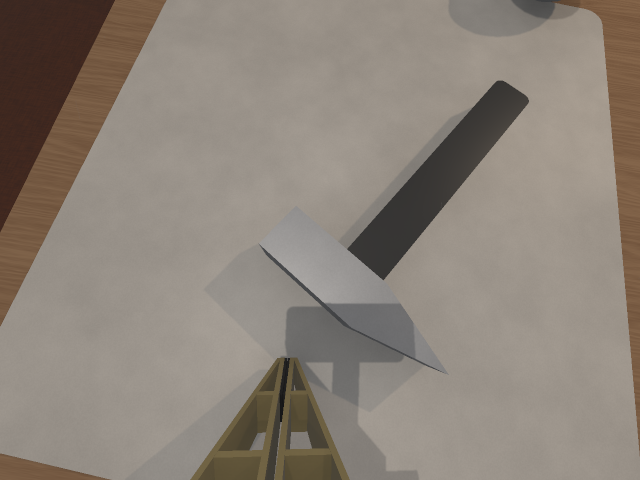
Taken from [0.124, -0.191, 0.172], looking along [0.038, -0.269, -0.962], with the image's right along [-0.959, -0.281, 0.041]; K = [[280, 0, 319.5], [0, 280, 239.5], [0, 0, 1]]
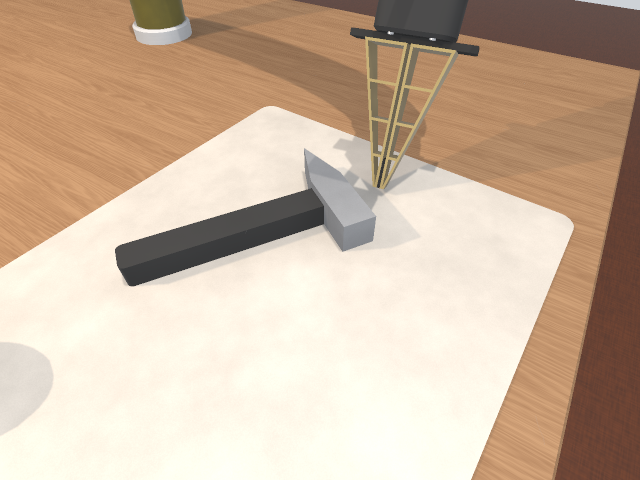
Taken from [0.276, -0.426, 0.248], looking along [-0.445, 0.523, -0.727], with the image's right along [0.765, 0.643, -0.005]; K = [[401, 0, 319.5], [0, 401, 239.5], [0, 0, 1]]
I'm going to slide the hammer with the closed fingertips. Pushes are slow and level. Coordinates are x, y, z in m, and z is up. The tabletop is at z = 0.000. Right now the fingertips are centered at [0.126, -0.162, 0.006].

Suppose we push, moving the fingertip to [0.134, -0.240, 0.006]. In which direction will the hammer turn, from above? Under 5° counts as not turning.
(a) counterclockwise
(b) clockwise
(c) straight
b
